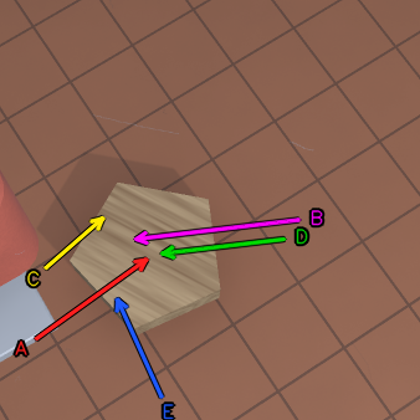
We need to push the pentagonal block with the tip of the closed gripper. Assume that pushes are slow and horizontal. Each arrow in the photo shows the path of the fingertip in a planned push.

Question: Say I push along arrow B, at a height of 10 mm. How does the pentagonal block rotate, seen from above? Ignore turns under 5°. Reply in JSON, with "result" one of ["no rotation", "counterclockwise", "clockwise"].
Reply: {"result": "counterclockwise"}
